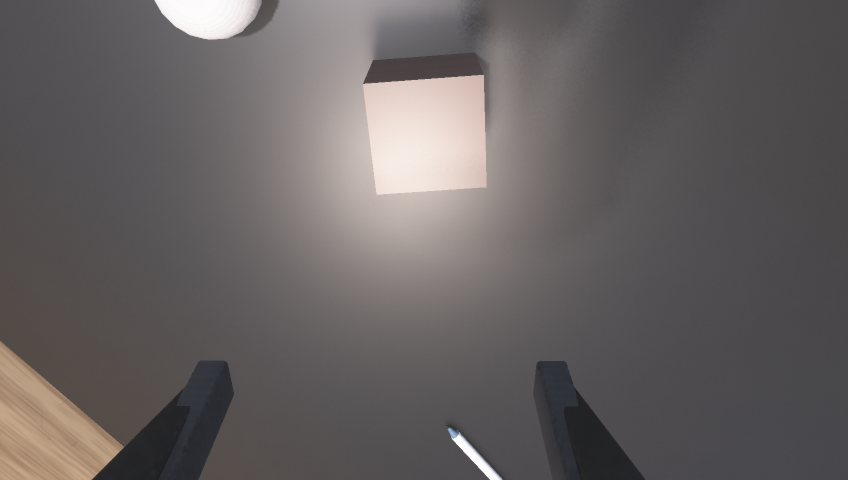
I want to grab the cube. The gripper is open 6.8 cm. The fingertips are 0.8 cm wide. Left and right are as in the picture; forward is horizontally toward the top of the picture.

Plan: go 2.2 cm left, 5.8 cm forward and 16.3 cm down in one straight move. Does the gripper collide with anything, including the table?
No
